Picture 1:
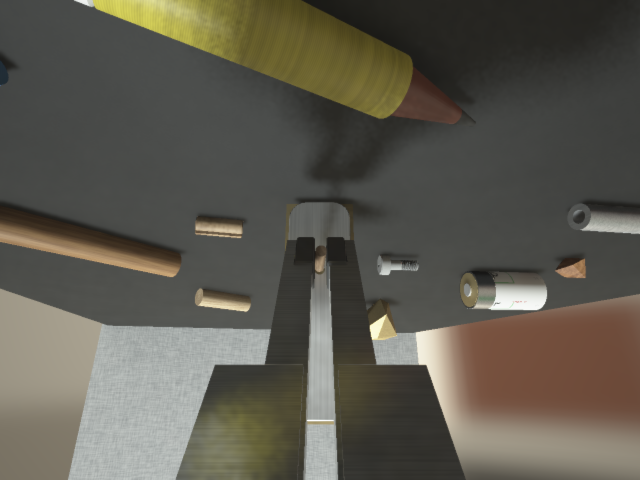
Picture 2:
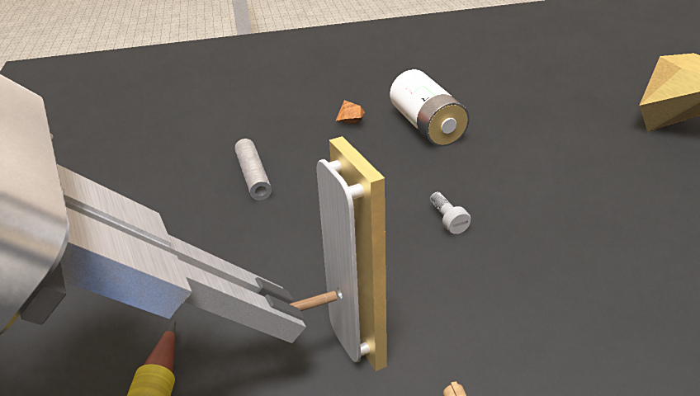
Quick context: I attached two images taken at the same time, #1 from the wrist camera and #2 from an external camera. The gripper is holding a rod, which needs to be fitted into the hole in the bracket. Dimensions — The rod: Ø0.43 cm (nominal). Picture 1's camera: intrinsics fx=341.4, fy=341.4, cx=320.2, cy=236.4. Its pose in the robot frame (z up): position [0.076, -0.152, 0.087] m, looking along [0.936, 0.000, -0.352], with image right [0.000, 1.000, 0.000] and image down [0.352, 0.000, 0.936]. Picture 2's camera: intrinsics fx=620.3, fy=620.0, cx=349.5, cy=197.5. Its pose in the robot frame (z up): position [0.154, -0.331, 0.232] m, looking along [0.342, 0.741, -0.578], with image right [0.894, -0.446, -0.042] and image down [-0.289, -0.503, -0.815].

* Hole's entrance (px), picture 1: (319, 269)
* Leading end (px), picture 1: (319, 267)
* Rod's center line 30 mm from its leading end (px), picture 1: (321, 251)
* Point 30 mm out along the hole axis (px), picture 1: (319, 248)
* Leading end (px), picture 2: (335, 295)
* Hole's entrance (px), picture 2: (339, 292)
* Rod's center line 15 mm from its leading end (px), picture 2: (302, 305)
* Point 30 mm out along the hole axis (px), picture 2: (274, 317)
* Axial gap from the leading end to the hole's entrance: 2.2 mm
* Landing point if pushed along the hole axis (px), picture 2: (339, 293)
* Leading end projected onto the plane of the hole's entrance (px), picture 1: (319, 268)
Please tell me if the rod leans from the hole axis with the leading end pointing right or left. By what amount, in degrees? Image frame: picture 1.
Left, 1.4°
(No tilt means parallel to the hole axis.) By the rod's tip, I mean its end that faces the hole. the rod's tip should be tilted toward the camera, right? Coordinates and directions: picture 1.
yes
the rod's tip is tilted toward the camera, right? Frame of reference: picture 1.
no
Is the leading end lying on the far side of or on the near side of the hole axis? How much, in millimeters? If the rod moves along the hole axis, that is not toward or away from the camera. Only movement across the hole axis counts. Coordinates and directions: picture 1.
Far side, 0.5 mm
